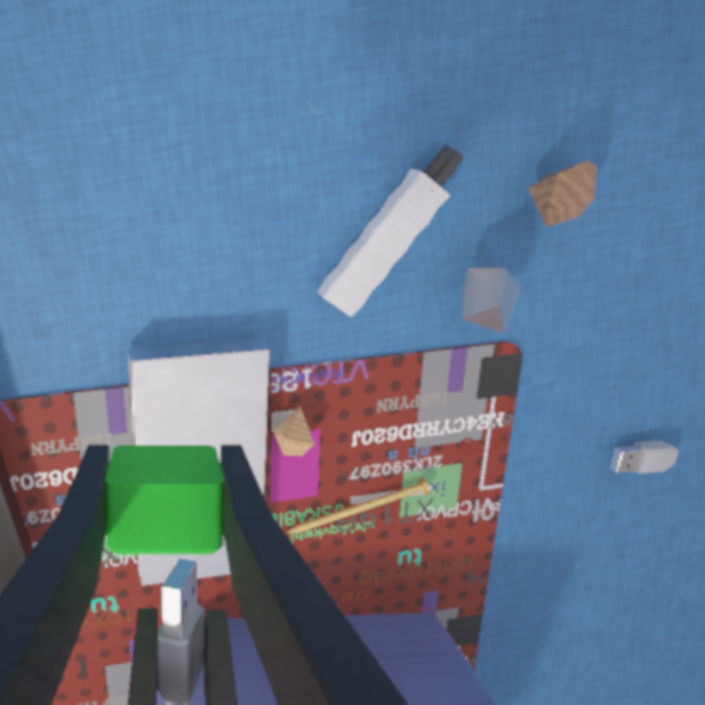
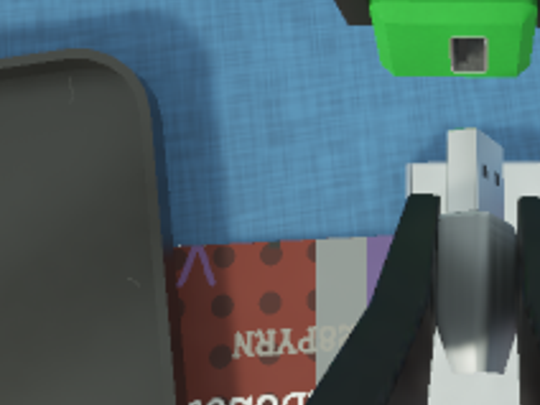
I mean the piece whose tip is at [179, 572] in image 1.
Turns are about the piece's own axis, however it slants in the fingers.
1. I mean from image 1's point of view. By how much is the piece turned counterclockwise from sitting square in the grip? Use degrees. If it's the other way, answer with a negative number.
-20.7
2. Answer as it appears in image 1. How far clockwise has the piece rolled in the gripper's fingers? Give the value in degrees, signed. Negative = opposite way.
20.7
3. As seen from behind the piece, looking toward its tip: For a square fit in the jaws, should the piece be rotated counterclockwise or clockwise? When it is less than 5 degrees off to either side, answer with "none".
Clockwise
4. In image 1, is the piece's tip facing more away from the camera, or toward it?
Toward
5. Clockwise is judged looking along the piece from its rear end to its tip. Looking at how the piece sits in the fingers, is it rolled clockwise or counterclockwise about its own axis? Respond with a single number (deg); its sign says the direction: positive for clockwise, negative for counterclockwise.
-20.7
